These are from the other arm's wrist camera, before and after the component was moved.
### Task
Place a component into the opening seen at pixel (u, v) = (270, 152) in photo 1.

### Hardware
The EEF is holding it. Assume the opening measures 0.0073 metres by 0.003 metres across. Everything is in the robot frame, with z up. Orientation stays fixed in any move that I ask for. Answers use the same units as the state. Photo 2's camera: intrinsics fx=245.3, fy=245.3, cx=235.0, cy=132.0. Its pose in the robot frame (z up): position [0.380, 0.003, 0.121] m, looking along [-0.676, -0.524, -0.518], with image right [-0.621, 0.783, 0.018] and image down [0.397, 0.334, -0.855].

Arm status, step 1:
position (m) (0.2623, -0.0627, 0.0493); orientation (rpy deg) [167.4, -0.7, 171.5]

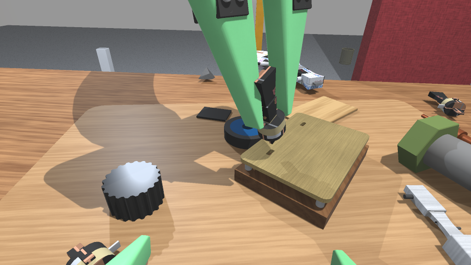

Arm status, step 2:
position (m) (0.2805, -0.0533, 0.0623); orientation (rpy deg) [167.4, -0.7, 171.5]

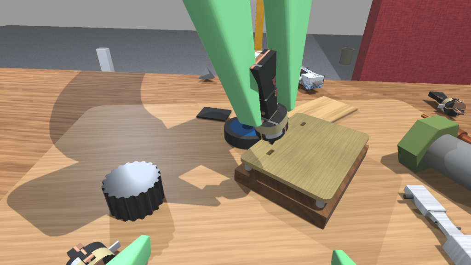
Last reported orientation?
[167.4, -0.7, 171.5]
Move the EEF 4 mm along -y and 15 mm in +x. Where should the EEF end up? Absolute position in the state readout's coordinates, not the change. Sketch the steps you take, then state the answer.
Now at (0.2805, -0.0533, 0.0623)
Move by (0.0150, -0.0040, 0.0000)
x: 0.2805 + 0.0150 = 0.2955
y: -0.0533 - 0.0040 = -0.0573
z: 0.0623 + 0.0000 = 0.0623
Answer: (0.2955, -0.0573, 0.0623)
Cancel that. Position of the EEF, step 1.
(0.2623, -0.0627, 0.0493)
